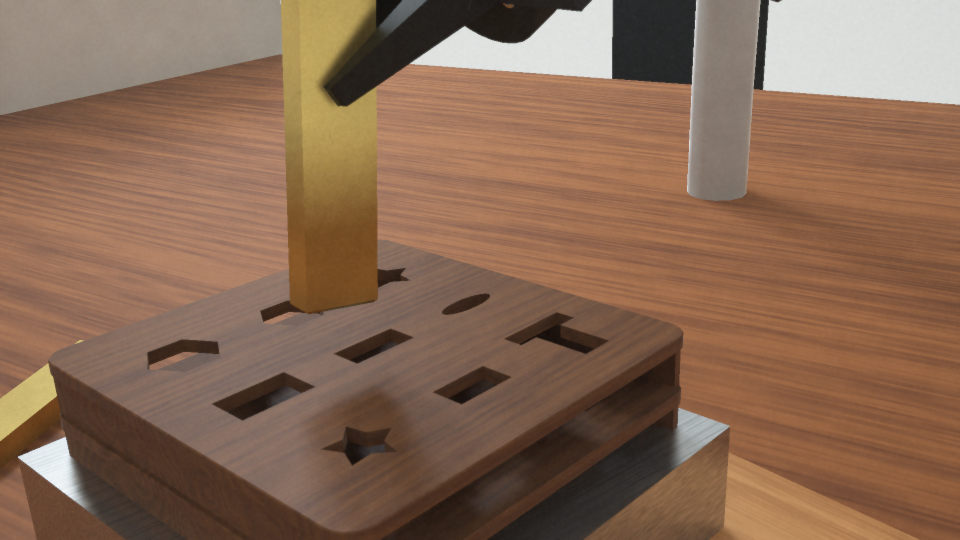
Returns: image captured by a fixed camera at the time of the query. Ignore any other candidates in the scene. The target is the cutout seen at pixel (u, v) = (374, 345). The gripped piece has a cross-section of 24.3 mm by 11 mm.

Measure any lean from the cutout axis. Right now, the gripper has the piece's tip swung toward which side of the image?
Left

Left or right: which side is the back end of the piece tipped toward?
Right

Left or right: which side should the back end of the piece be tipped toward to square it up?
Left

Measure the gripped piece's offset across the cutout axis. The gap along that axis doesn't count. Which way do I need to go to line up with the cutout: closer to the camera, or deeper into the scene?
Deeper into the scene.

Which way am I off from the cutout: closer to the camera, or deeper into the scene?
Closer to the camera.

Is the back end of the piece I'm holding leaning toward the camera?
No.

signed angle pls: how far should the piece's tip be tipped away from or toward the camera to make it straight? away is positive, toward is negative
+5.1°

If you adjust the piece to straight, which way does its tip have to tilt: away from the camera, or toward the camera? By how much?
Away from the camera, 5.1 degrees

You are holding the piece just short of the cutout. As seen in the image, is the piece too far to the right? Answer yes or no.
No
